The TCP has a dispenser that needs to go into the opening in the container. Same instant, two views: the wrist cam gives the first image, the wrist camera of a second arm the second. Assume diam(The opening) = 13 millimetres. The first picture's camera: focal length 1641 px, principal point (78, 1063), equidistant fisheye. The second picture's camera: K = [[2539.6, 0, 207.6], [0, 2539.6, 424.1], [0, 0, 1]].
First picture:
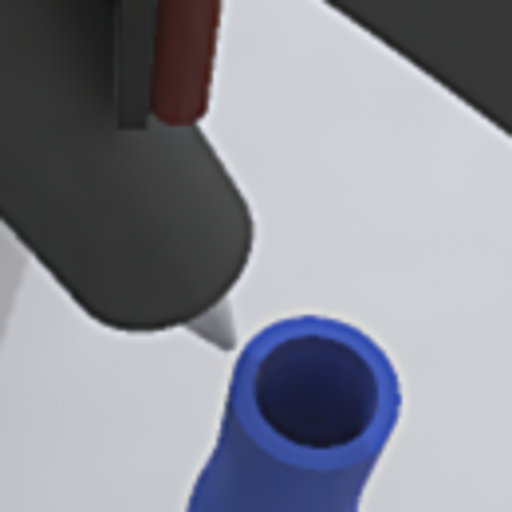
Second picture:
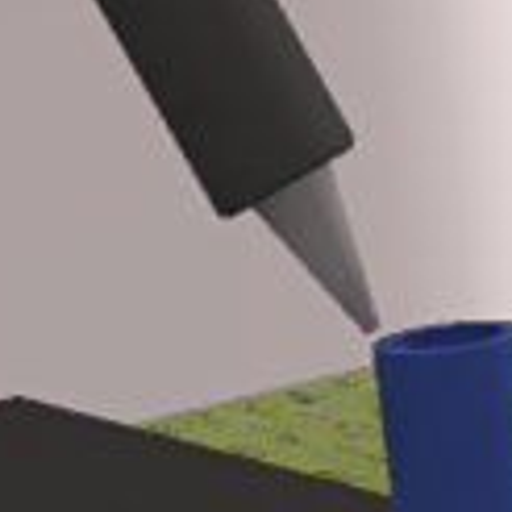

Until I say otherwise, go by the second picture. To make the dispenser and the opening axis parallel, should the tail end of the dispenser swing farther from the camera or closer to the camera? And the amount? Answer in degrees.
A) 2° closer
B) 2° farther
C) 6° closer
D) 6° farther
C
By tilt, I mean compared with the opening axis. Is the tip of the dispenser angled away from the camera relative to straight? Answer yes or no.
no
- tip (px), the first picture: (228, 342)
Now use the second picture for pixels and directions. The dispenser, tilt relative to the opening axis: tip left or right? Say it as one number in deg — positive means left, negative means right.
-23
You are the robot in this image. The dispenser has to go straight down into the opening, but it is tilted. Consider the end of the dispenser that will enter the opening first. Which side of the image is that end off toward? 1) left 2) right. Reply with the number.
2
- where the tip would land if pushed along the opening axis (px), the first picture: (227, 344)
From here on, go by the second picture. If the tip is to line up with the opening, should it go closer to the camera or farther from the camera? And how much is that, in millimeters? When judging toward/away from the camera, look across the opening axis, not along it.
closer, 6 mm
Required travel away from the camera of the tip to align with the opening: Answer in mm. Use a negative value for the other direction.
-6
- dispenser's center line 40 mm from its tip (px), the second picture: (203, 31)
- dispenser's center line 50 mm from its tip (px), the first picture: (23, 72)
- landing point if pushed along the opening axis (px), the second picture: (374, 335)
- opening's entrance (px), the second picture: (448, 336)
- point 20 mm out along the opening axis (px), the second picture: (427, 162)
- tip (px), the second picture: (373, 331)
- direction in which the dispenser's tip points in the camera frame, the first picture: [0.39, 0.05, 0.92]
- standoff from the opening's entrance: 1 mm
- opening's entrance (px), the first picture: (316, 391)
